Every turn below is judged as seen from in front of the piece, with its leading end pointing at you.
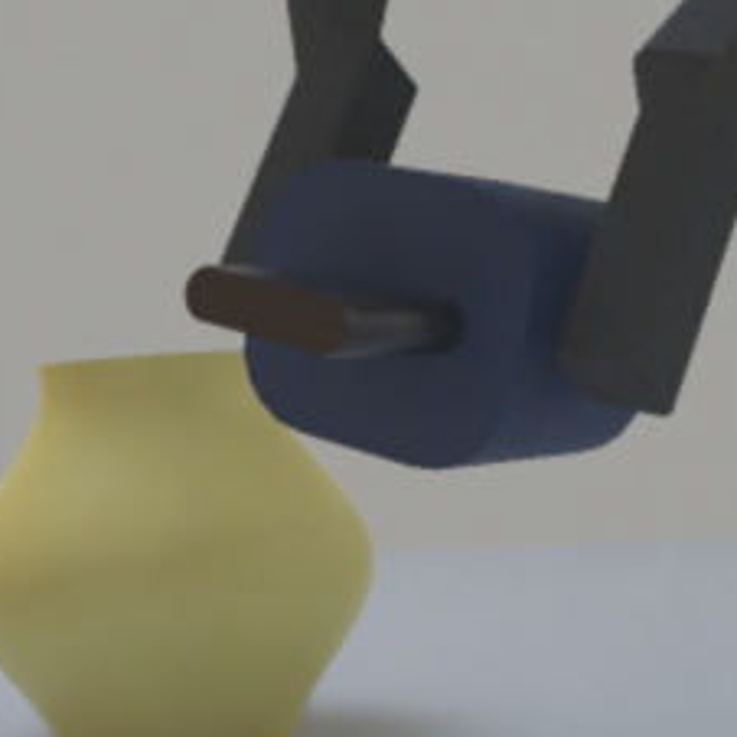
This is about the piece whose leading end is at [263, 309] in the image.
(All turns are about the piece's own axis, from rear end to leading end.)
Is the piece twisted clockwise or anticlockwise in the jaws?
clockwise
